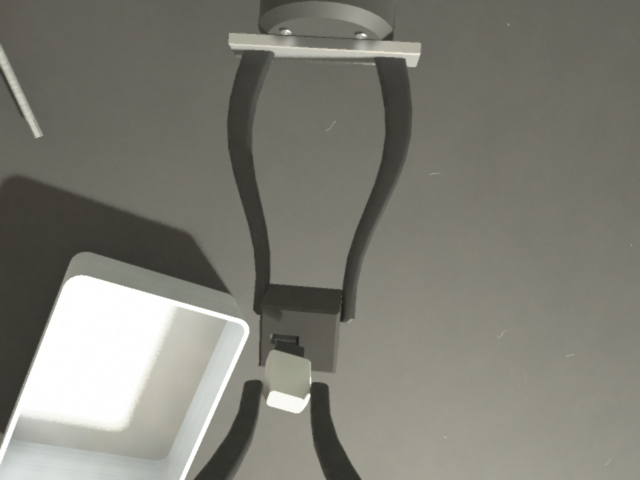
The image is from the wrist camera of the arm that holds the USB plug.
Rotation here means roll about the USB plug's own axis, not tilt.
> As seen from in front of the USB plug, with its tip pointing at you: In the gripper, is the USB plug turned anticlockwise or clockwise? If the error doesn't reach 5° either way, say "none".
Anticlockwise
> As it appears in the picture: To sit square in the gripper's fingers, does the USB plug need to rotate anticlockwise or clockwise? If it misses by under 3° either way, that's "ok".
Anticlockwise
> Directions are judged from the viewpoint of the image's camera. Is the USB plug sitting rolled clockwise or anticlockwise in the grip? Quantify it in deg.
Clockwise, 16°
